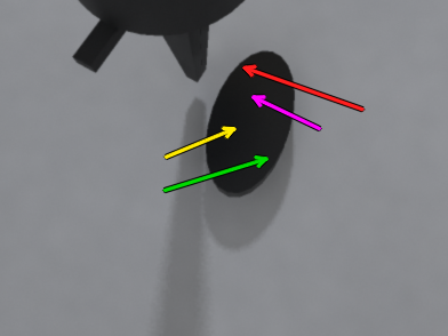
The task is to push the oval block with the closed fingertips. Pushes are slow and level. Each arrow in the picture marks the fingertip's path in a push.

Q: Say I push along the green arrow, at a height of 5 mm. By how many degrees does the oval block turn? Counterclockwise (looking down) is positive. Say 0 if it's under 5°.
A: 34
